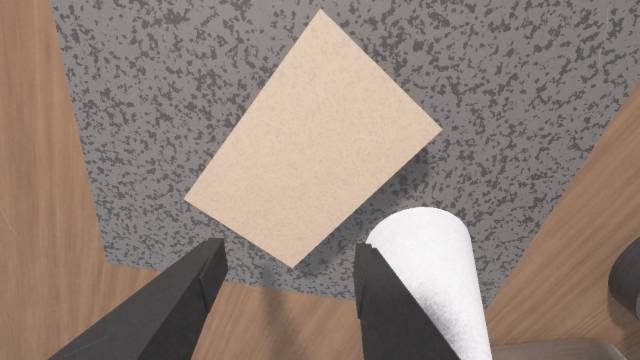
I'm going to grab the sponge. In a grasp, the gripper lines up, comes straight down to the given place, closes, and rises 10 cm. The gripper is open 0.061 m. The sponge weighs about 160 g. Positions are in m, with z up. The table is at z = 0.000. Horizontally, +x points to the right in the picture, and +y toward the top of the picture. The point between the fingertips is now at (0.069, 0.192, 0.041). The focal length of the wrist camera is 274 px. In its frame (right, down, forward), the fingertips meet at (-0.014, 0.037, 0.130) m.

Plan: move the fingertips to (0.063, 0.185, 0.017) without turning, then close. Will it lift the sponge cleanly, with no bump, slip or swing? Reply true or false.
false

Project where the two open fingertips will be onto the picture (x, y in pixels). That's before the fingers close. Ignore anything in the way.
(231, 235) and (338, 239)

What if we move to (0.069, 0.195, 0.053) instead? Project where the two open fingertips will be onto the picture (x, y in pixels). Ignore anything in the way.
(216, 269) and (357, 275)

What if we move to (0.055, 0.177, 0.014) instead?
(221, 241) and (323, 245)

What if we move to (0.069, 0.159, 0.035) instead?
(238, 294) and (350, 298)

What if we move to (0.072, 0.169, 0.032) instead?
(242, 276) and (355, 280)
